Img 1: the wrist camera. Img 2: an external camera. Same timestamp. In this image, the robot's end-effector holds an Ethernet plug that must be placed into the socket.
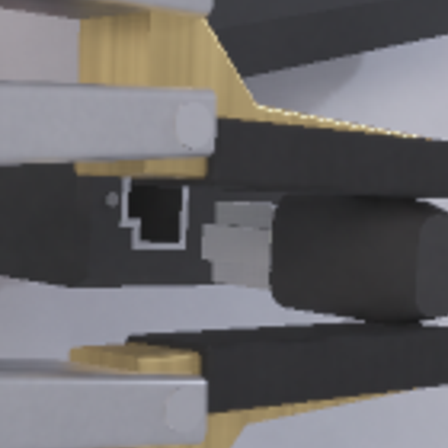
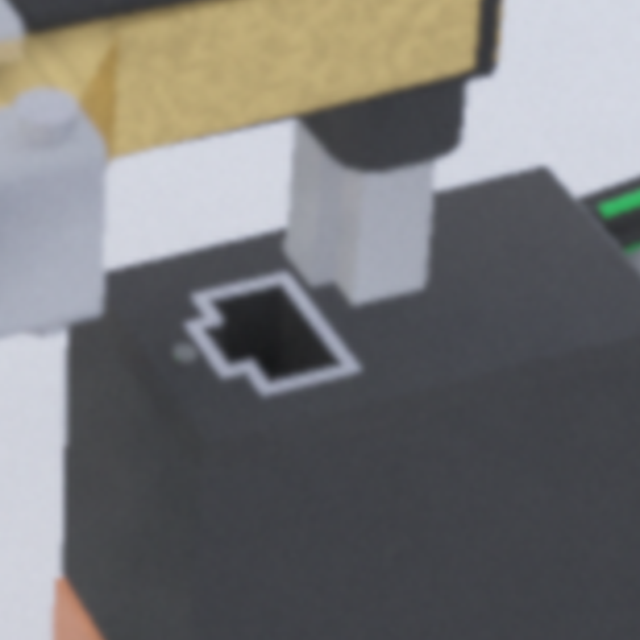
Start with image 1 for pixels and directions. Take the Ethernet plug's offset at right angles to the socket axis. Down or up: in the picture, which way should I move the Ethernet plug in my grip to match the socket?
up
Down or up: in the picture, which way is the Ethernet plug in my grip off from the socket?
down
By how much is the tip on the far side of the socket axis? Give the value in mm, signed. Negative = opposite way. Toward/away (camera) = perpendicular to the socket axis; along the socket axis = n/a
+5
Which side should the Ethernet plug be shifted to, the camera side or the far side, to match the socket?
The camera side, 5 mm.
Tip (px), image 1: (231,241)
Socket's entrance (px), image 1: (161,201)
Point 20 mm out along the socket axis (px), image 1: (248,208)
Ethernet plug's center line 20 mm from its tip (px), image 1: (326,252)
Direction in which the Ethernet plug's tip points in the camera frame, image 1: [-0.77, -0.07, 0.64]
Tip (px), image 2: (356,257)
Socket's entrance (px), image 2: (275,332)
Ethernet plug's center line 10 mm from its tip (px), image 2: (364,164)
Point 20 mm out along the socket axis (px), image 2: (285,150)
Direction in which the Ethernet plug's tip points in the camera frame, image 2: [0.04, 0.86, 0.51]
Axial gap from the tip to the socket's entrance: 11 mm
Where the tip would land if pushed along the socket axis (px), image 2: (349,356)
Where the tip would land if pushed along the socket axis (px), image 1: (185,236)
